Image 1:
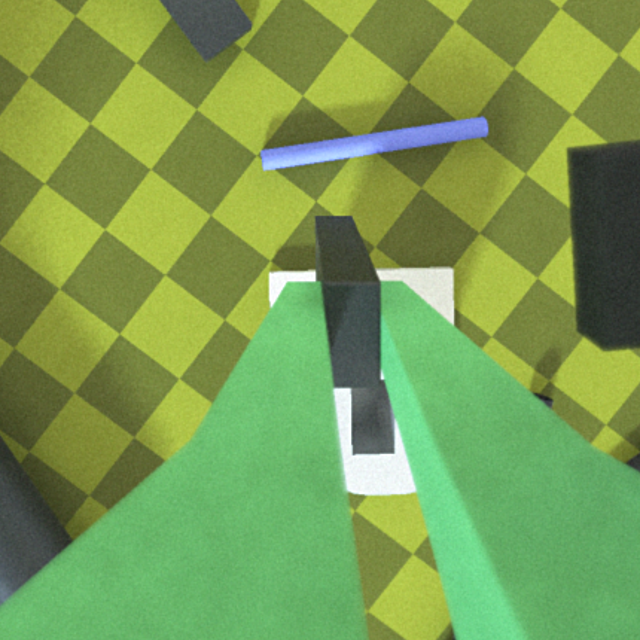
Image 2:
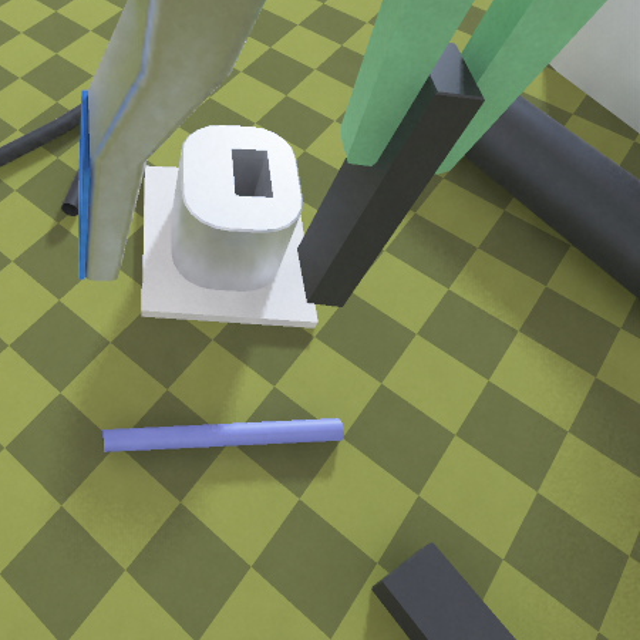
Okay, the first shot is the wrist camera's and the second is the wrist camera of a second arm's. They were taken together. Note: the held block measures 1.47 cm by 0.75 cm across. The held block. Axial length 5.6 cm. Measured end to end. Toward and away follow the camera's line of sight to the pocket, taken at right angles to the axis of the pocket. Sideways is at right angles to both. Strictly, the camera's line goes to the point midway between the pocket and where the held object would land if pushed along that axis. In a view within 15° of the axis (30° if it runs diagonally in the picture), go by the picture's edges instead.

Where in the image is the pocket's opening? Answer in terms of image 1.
(373, 417)

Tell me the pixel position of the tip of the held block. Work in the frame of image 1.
(333, 250)

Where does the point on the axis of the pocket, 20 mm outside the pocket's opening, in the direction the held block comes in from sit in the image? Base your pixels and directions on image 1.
(393, 454)

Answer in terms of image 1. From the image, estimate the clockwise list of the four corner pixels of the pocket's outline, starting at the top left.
(350, 380), (394, 378), (395, 453), (351, 455)

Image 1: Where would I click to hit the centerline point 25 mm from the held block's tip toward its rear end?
(340, 280)

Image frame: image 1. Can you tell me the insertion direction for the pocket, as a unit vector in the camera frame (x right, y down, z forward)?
[-0.02, -0.04, 1.00]

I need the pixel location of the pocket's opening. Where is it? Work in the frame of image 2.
(251, 172)

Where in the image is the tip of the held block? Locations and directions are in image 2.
(318, 277)

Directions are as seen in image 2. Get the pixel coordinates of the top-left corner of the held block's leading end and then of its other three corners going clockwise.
(296, 249), (329, 253), (341, 308), (306, 303)

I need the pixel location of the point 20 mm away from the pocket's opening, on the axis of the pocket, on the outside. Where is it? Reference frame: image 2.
(267, 116)

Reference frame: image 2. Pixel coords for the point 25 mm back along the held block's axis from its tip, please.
(365, 199)

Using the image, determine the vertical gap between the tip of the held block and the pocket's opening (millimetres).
9.3 mm

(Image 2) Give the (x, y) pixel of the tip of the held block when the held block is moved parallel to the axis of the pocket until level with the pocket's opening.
(307, 300)

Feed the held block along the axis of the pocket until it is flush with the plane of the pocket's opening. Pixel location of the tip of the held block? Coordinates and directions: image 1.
(327, 244)

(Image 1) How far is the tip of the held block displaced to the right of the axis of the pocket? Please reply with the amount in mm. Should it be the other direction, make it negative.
-10.3

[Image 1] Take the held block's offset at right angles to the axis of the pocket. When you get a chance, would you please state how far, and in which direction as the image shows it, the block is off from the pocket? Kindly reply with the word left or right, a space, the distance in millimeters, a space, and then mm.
left 10.3 mm

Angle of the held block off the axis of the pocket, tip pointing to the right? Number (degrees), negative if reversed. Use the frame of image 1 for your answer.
6

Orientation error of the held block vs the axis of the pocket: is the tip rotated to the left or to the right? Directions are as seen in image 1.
Right

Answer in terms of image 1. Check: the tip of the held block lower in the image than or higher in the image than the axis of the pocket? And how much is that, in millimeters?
Higher, 38.3 mm

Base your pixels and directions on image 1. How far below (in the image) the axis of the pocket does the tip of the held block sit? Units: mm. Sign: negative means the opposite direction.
-38.3

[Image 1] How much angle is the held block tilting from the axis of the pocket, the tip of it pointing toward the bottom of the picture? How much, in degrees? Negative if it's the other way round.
-4

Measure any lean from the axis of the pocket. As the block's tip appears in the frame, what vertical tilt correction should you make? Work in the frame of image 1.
Tip tilted down

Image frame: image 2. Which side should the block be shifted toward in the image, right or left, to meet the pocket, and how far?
Left, 22.6 mm
